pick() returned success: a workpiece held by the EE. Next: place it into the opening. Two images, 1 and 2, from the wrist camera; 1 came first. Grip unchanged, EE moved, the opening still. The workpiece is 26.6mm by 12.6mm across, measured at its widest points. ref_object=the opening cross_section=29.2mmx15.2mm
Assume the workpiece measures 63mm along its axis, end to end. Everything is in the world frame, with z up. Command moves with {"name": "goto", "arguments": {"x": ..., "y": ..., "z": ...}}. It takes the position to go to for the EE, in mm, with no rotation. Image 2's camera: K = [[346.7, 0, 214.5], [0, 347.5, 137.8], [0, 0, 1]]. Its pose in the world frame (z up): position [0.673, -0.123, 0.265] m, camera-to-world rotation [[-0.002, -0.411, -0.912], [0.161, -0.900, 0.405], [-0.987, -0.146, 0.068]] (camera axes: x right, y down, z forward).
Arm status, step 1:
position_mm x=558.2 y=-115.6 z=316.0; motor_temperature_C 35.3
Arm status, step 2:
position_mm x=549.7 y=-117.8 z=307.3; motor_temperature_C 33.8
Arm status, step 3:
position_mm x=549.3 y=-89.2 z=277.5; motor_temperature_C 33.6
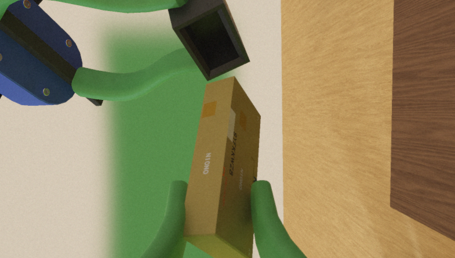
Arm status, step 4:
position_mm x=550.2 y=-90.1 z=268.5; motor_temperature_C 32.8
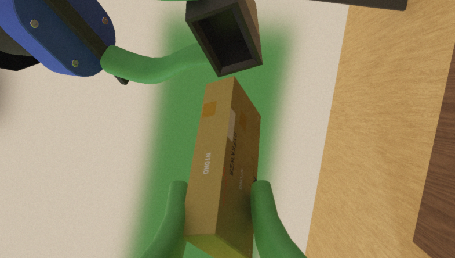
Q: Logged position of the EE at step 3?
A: x=549.3 y=-89.2 z=277.5
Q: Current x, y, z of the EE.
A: x=550.2 y=-90.1 z=268.5
